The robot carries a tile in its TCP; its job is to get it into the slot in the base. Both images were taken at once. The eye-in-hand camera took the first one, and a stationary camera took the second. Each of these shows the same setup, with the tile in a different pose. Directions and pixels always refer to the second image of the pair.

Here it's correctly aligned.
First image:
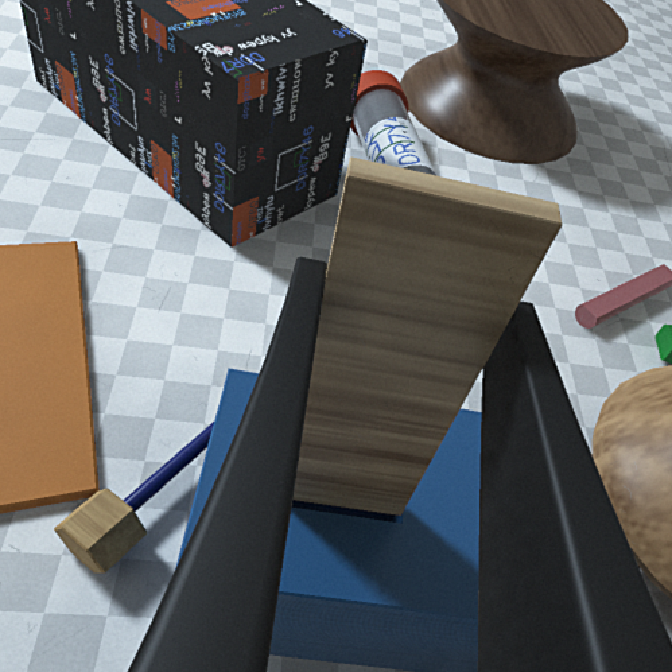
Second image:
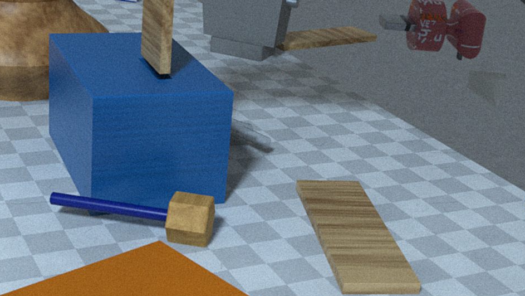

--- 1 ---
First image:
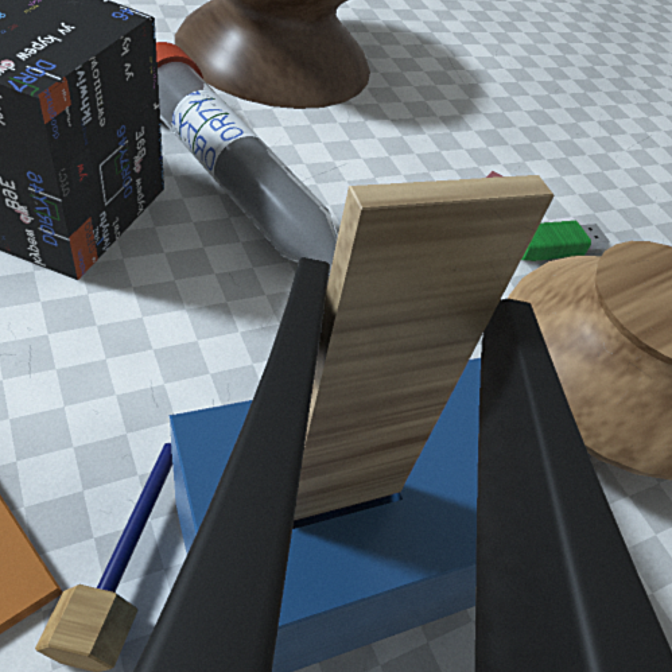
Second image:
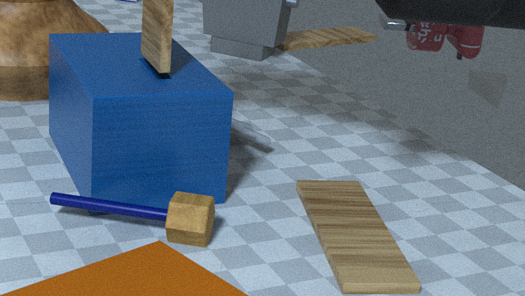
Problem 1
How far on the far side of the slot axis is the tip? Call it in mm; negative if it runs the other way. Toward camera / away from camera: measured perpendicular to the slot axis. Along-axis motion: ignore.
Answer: 0.0
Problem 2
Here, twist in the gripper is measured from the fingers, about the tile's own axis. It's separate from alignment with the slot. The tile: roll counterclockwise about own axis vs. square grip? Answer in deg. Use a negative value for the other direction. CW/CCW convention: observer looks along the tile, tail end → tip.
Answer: 25
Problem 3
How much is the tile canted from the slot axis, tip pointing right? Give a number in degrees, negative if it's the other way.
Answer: 0
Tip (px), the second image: (154, 63)
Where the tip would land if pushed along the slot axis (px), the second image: (154, 68)

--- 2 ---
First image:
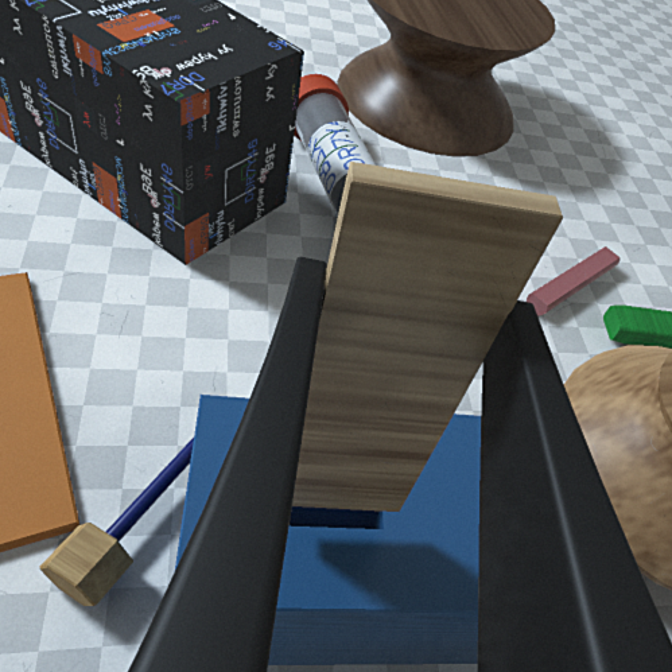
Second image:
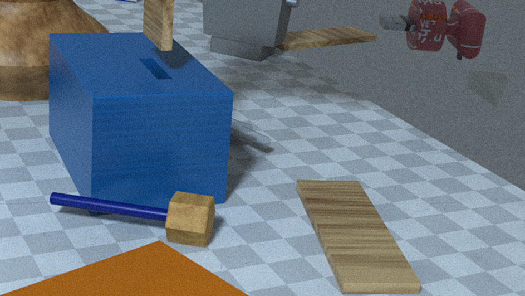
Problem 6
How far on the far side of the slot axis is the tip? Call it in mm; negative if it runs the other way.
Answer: 2.2
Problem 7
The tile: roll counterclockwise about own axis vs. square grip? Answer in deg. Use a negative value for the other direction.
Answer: 6
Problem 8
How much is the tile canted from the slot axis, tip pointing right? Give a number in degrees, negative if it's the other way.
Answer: 1
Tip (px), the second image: (156, 42)
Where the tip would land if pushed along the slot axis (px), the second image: (155, 66)

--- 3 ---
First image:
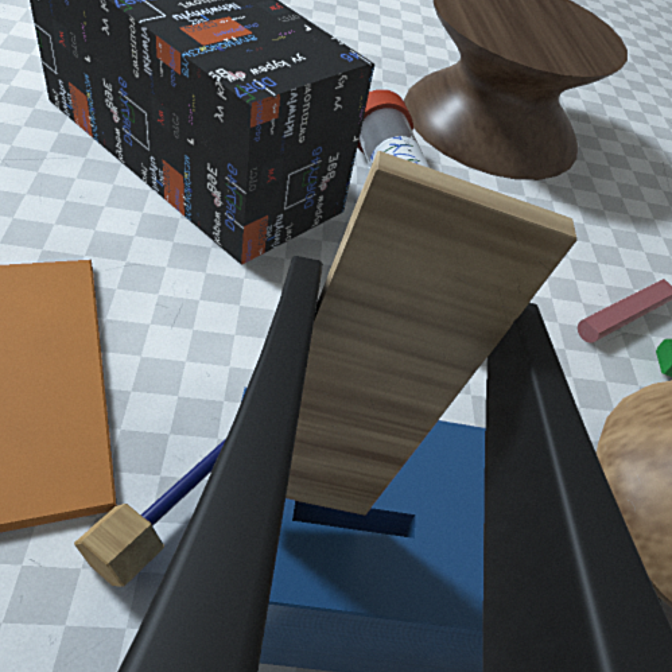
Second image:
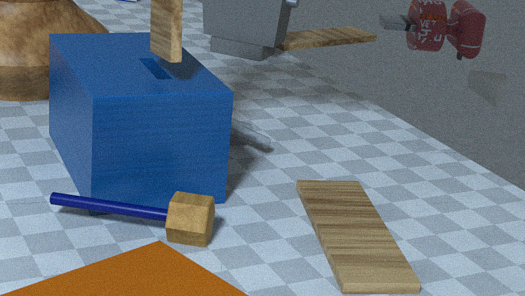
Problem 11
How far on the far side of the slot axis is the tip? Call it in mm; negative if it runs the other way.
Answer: -11.0
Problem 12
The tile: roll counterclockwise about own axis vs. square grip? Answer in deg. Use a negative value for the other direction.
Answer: 0
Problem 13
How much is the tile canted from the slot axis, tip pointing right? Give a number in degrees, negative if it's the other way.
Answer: 2
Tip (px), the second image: (165, 57)
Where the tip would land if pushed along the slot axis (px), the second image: (164, 77)

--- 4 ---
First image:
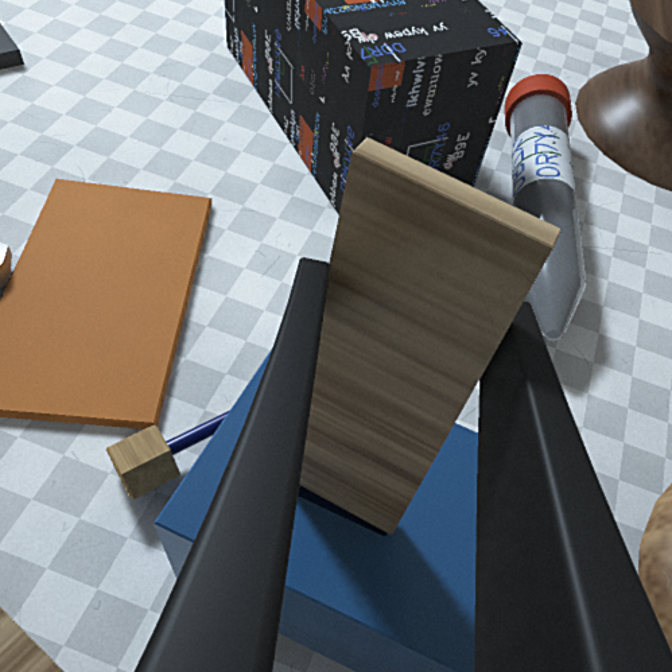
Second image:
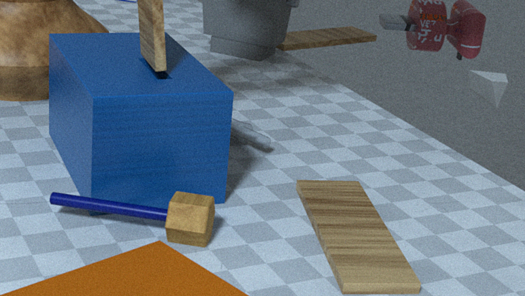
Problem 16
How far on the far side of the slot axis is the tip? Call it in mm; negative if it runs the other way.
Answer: 1.9
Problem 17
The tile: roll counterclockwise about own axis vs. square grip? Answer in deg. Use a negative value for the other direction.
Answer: -22
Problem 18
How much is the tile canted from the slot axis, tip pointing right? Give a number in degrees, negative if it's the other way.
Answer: 6
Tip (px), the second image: (153, 62)
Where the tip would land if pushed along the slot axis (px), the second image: (153, 66)
